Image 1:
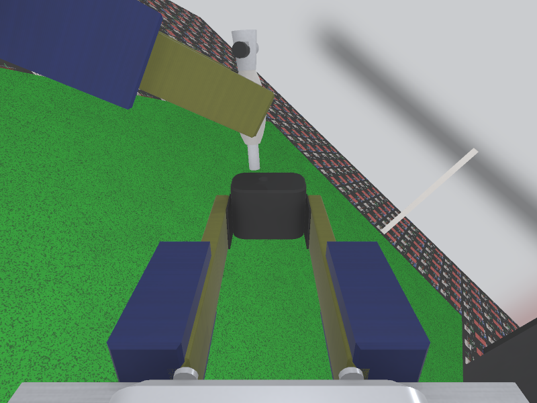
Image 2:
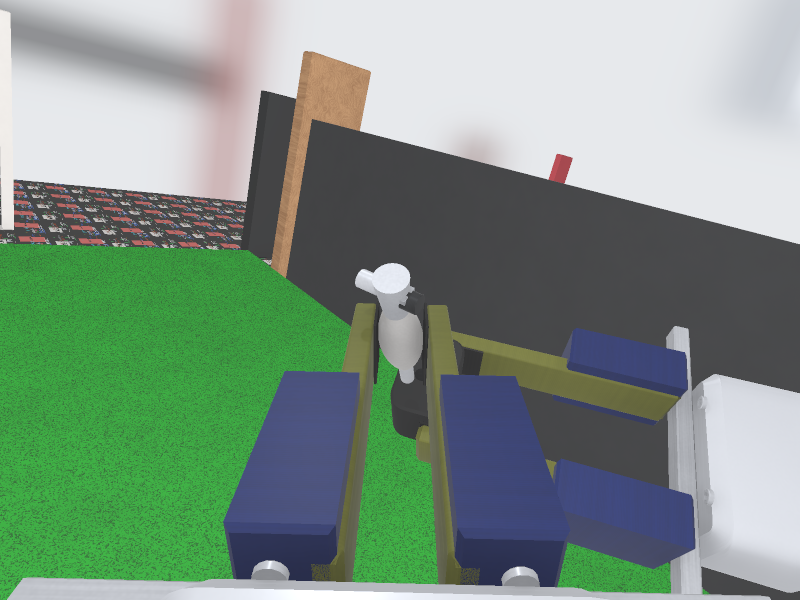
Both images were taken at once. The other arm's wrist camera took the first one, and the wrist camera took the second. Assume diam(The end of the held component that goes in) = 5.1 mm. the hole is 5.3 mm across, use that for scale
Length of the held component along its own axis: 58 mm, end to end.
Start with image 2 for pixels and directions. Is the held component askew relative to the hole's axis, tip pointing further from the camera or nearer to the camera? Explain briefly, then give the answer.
Tip at (407, 377)
50 mm back along its center line: (394, 296)
If it were straight, that would be at (405, 290)
The difference has a component of 5.6 px nearer to the camera
At about 2.78 px/mm, that's 5.6 / 2.78 = 2.0 mm
Its back end leans asin(2.0 / 50) = 2° that way, so its tip points further from the camera
=> further

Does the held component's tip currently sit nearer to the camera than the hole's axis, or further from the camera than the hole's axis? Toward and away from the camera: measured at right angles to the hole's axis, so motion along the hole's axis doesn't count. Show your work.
Image 2: tip at (407, 377), hole at (421, 374)
Image 1: tip at (254, 168), hole at (264, 179)
Let g be the gap along the axis, d the offset away from image 2's camera, and s the offset to the right in image 2
s ≈ -5.2 mm
In image 2 it looks -1.2 mm out along the axis: 0.49 g + 0.87 d + 0.03 s = -1.2
In image 1 it looks 4.9 mm out along the axis: 0.92 g + 0.1 d - 0.37 s = 4.9
Solving: g = 3.6 mm, d = -3.2 mm
=> nearer
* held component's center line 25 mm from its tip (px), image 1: (250, 115)
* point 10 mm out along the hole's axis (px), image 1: (264, 158)
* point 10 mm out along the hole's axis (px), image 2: (422, 360)
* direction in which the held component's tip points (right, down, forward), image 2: [0.09, 0.58, 0.81]
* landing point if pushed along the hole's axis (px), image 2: (407, 382)
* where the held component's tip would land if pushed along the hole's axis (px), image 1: (254, 175)

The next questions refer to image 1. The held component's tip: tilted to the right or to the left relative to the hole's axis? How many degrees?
3° right

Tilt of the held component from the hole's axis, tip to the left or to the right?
right
